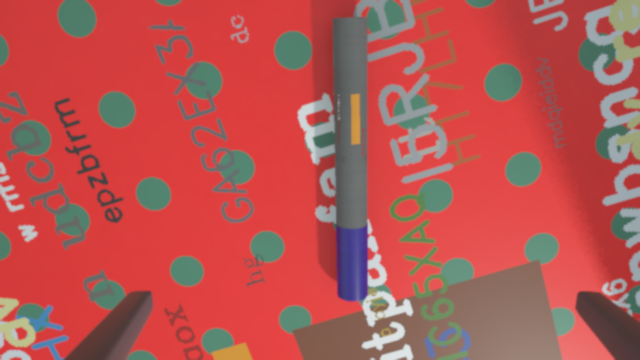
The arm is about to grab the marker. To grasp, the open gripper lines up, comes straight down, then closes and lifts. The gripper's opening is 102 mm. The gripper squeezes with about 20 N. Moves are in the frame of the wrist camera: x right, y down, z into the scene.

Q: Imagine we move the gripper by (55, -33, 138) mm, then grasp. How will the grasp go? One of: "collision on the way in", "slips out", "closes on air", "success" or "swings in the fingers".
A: collision on the way in

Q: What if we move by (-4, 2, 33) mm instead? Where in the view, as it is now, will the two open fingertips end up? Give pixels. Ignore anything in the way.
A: (172, 284) and (511, 284)

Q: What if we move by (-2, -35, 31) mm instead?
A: (178, 160) and (521, 160)

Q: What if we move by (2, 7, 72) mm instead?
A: (216, 276) and (491, 276)

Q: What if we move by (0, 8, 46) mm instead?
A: (195, 292) and (510, 292)

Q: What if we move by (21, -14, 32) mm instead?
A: (255, 231) and (597, 232)
